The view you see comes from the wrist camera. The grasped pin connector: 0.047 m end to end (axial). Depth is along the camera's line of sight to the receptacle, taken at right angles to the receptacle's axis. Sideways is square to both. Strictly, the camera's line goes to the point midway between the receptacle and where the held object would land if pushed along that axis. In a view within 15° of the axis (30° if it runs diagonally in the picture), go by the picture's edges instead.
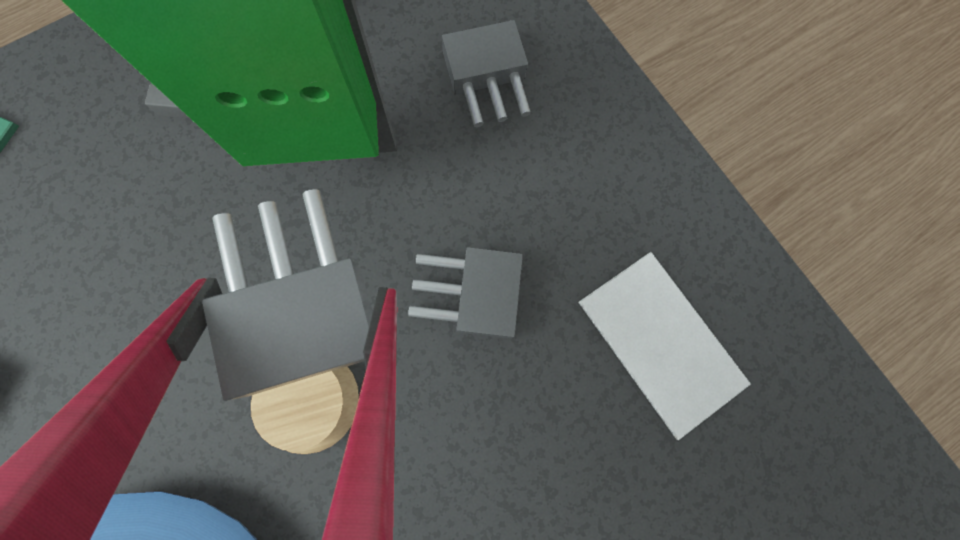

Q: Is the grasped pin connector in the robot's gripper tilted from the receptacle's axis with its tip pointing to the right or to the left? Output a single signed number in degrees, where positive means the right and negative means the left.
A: -11
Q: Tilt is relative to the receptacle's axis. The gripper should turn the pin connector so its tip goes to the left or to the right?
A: So the tip goes to the right.
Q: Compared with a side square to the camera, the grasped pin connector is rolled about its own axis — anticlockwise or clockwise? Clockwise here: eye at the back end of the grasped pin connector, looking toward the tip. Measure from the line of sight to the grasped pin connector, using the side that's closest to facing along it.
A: Anticlockwise
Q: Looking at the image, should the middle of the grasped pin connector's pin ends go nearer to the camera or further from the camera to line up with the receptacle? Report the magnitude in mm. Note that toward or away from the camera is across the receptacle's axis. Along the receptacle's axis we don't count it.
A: Further, 4.8 mm
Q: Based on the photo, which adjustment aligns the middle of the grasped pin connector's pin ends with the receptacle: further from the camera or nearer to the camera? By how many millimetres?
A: Further, 4.8 mm
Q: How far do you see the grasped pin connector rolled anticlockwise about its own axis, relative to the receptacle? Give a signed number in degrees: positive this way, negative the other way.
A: -1
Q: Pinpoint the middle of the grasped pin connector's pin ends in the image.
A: (267, 205)
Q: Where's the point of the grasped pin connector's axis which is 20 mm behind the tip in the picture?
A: (284, 275)
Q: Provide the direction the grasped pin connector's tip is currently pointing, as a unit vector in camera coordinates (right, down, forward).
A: [-0.29, -0.94, 0.15]
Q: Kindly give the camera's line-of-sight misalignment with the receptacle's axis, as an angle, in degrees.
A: 59 deg
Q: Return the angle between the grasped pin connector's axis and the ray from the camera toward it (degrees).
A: 68 deg
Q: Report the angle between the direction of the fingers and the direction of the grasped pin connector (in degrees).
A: 43 deg
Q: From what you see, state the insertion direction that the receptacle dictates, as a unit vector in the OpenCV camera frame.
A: [-0.10, -0.98, 0.19]
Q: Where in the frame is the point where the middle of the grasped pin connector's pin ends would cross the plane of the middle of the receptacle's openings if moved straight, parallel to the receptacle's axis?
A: (266, 87)
